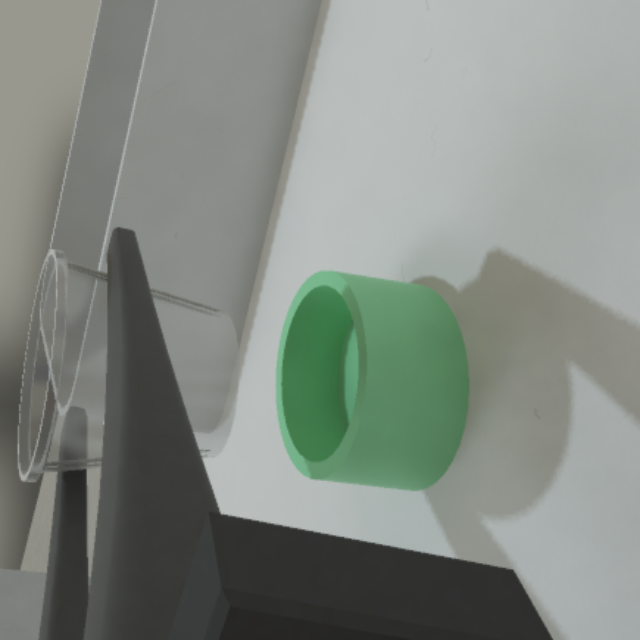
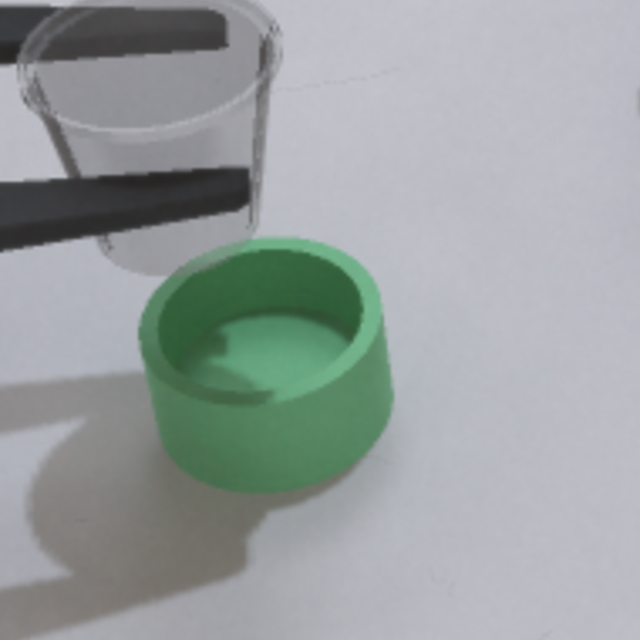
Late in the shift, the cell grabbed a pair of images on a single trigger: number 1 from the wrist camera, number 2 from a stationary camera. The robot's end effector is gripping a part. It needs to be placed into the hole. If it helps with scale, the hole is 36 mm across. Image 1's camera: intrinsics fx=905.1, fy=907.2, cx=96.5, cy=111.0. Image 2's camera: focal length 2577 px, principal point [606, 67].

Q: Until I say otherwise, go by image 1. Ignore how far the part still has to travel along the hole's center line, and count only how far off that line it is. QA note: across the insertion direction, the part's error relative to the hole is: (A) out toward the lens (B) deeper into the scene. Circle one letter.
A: A

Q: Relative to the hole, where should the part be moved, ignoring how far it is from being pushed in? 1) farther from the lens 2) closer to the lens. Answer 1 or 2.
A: 1

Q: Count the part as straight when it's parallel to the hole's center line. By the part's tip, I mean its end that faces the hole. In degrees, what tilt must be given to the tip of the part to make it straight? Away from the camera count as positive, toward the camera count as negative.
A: +2°

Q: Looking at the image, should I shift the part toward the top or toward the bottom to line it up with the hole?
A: Shift it toward the top of the image.

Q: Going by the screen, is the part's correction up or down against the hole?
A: The correction is up on the screen.

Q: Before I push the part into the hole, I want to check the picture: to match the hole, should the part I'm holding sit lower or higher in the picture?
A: higher
